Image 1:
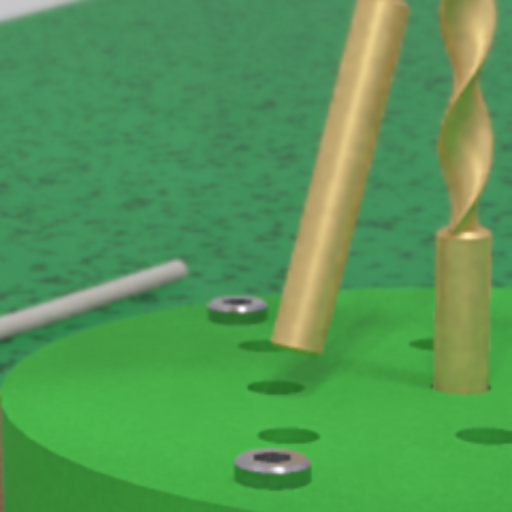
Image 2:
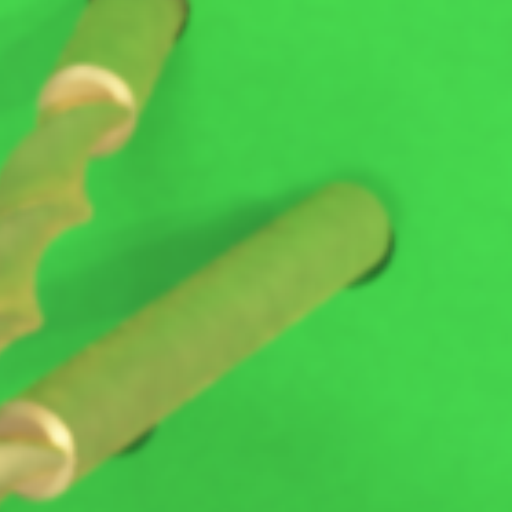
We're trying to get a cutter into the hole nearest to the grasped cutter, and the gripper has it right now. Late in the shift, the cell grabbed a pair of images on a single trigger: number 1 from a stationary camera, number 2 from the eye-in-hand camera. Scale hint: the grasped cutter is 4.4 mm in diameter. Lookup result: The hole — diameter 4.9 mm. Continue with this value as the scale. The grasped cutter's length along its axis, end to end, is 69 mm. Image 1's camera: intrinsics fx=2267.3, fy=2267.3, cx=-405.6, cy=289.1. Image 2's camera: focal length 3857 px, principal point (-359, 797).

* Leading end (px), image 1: (295, 352)
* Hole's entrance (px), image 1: (275, 387)
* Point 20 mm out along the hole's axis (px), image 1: (276, 161)
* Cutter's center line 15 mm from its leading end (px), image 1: (338, 182)
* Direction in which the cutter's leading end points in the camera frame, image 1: [-0.23, 0.97, 0.06]
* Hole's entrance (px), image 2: (343, 242)
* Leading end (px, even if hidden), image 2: (350, 224)
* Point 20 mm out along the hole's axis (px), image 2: (284, 423)
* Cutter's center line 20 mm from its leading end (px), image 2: (148, 366)
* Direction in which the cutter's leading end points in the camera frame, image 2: [0.57, -0.41, 0.71]
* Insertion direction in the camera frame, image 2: [0.28, -0.52, 0.81]
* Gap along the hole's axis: 3.7 mm
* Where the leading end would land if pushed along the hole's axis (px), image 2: (360, 193)
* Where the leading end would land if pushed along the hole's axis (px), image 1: (295, 394)

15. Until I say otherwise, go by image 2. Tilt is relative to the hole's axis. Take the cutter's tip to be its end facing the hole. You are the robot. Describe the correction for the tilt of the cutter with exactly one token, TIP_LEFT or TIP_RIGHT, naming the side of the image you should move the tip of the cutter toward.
TIP_LEFT

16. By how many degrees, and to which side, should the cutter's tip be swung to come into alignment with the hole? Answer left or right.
19 degrees, left

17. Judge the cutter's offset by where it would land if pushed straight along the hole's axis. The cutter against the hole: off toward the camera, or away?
toward the camera

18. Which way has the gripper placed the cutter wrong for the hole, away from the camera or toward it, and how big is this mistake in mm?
Toward the camera, 2.7 mm.

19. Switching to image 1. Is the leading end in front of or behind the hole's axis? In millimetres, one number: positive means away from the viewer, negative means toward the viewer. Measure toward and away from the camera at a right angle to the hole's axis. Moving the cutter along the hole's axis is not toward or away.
-2.1

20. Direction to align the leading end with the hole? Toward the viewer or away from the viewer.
Away

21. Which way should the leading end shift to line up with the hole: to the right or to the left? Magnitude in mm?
1.6 mm left

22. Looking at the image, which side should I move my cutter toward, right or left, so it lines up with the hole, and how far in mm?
Left, 1.6 mm
